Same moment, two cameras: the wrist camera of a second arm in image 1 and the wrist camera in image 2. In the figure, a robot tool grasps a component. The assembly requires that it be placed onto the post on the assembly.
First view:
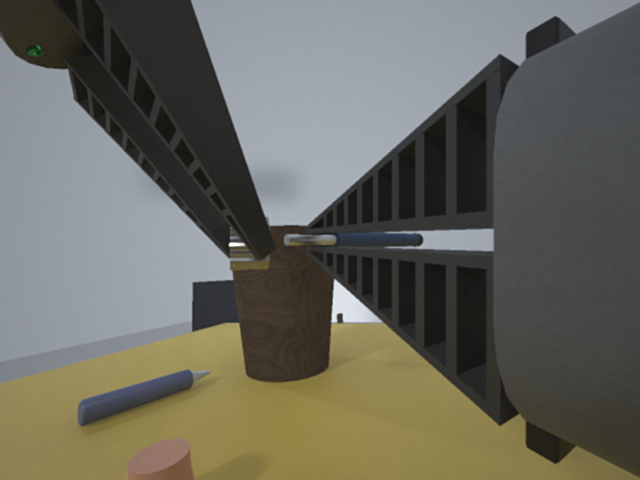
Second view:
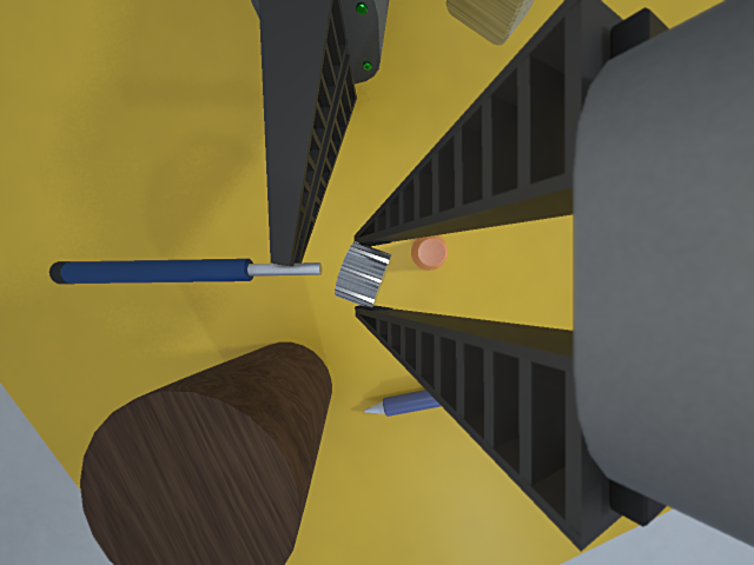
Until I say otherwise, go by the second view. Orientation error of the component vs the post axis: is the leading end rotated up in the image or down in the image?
up
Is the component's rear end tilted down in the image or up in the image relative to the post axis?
down
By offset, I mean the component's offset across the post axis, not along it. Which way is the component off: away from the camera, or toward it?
away
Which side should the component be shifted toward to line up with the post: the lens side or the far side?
the lens side
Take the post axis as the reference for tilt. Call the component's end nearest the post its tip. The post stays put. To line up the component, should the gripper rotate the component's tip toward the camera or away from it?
Rotate the tip 2.2° toward the camera.
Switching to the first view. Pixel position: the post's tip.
(286, 239)
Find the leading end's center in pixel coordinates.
(267, 242)
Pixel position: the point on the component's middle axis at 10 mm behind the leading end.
(247, 242)
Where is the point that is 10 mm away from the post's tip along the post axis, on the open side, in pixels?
(270, 239)
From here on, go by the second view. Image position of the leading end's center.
(345, 268)
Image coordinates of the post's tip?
(320, 268)
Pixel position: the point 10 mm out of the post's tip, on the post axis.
(341, 268)
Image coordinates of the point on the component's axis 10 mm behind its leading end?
(365, 275)
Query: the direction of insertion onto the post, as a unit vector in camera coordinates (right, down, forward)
[-1.00, 0.01, 0.04]
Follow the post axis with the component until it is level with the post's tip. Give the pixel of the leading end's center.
(321, 269)
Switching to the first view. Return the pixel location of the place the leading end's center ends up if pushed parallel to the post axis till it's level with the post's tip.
(286, 242)
